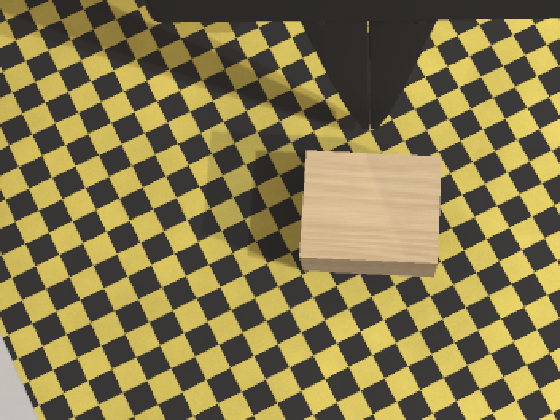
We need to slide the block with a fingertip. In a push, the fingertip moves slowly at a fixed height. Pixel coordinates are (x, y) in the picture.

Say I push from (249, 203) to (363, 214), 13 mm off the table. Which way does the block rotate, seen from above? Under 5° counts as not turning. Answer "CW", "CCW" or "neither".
neither
